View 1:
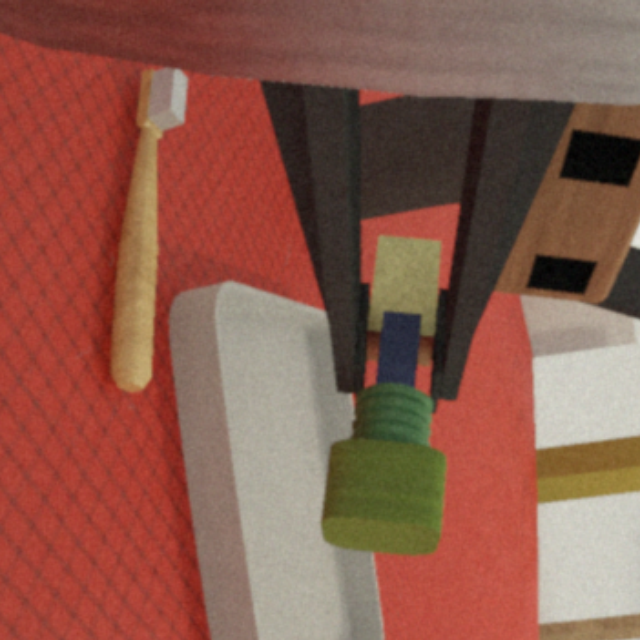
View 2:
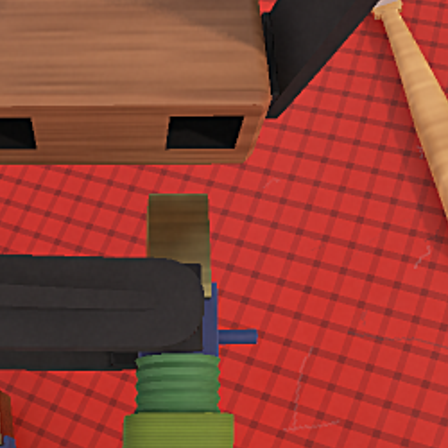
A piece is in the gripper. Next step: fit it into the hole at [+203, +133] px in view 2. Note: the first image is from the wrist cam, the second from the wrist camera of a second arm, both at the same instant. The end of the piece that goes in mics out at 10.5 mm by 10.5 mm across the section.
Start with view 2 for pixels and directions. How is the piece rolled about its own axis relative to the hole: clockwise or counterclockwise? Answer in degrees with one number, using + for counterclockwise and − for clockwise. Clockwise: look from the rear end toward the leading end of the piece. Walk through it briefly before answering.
Across its leading end, its midline runs from [148, 203] to [203, 203]
Matched to the hole, that would run from [148, 203] to [203, 203]
So it's rolled about 0°
Answer: 0
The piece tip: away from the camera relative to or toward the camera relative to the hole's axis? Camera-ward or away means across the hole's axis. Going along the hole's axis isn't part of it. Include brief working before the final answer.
View 2: leading end at [176, 203], hole at [203, 133]
View 1: leading end at [409, 254], hole at [561, 275]
Let g be the gap along the axis, d the offset away from view 2's camera, and s the offset to the right in view 2
s ≈ -5.1 mm
In view 2 it looks 12.3 mm out along the axis: 0.9 g + 0.44 d + 0.01 s = 12.3
In view 1 it looks -26.0 mm across the axis (right is positive): -1.0 d - 0.1 s = -26.0
Solving: g = 0.8 mm, d = 26.5 mm
Answer: Away
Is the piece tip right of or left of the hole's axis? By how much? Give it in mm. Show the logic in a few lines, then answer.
Leading end at [176, 203], hole at [203, 133]
Gap along the axis ≈ 0.7 mm
Pushed straight in, it lands at [176, 200]
Its miss has a component of 30.3 px left
Scale that way ≈ 5.99 px/mm
Offset = 30.3 / 5.99 = 5.1 mm
Answer: Left, 5.1 mm
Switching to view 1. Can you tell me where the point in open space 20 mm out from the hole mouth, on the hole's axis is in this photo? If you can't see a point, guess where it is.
[561, 375]
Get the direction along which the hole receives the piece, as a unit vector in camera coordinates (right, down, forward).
[0.10, -0.92, 0.38]
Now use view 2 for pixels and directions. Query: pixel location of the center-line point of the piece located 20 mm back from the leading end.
[177, 312]
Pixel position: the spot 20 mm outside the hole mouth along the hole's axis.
[209, 260]
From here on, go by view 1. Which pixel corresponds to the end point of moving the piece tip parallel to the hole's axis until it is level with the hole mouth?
[409, 251]
